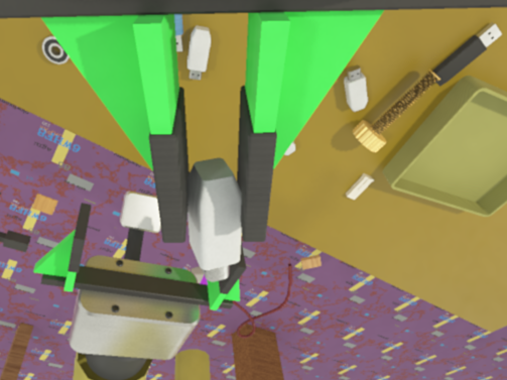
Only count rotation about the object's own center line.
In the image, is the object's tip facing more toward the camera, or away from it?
away
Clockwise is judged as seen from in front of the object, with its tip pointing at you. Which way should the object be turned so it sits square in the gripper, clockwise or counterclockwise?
counterclockwise
